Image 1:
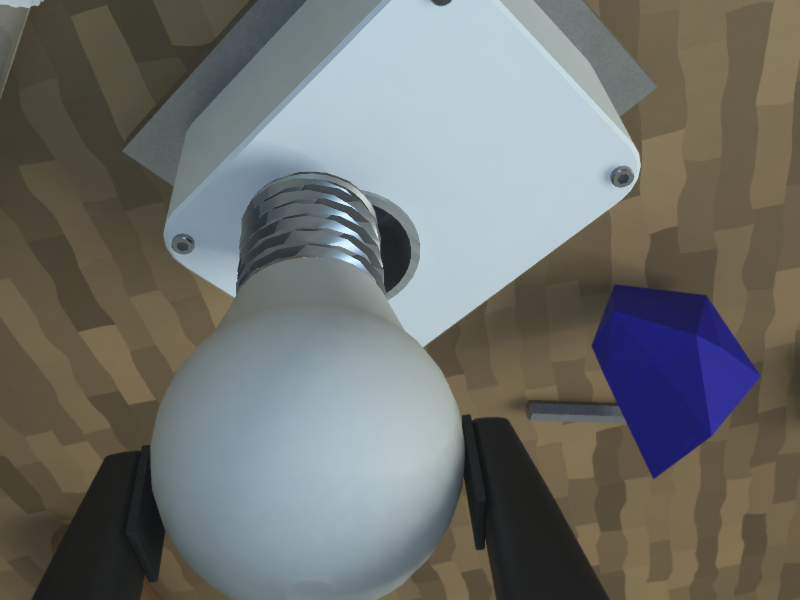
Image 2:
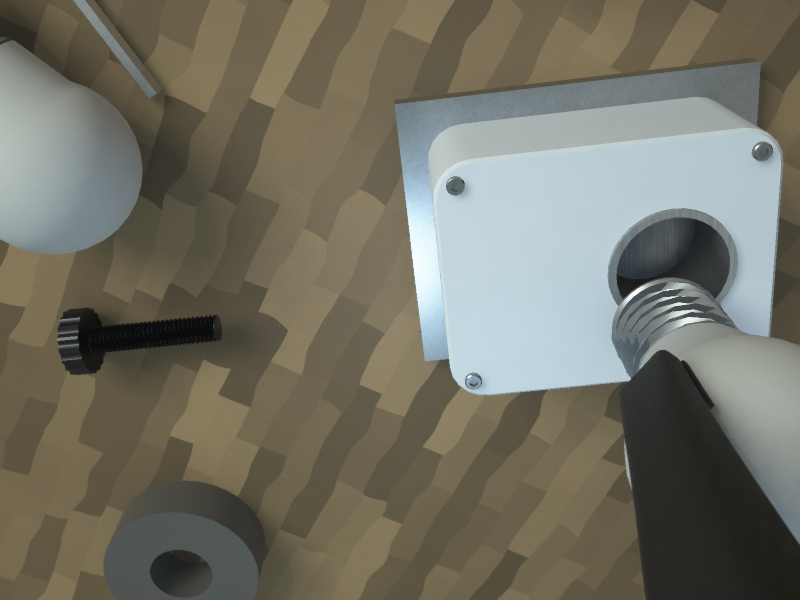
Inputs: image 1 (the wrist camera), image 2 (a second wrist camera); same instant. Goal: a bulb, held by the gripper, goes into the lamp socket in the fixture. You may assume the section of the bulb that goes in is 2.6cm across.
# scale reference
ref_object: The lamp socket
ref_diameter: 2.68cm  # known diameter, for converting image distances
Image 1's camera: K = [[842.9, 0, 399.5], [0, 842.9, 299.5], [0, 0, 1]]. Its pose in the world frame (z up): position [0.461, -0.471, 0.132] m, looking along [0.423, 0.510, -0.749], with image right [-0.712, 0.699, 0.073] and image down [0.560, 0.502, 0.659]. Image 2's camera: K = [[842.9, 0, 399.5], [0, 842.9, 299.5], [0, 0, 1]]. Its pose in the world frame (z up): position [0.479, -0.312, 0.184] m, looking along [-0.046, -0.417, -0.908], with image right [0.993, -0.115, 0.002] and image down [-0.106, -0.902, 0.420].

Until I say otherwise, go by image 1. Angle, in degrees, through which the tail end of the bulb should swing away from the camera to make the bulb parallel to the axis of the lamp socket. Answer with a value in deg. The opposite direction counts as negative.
0
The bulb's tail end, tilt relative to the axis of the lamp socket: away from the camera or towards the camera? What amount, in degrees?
0 degrees
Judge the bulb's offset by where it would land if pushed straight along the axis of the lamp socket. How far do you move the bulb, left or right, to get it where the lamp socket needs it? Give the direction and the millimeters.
6.4 mm right
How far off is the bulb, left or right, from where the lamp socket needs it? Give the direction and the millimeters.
6.4 mm left
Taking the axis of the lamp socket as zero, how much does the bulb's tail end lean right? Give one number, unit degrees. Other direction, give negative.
0
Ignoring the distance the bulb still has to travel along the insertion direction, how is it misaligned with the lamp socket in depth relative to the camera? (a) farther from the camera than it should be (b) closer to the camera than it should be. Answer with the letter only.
b
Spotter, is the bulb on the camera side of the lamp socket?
Yes
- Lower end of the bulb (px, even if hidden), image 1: (311, 225)
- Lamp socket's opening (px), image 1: (344, 255)
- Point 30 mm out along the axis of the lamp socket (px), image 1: (348, 362)
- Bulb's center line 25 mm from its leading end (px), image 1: (310, 315)
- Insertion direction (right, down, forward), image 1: [-0.07, -0.66, 0.75]
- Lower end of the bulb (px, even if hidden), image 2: (663, 323)
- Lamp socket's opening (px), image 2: (673, 270)
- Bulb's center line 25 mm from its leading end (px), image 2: (697, 375)
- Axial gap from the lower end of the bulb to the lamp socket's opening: 3.9 mm
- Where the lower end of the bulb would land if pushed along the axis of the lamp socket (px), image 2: (658, 316)
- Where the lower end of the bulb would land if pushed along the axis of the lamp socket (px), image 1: (311, 213)
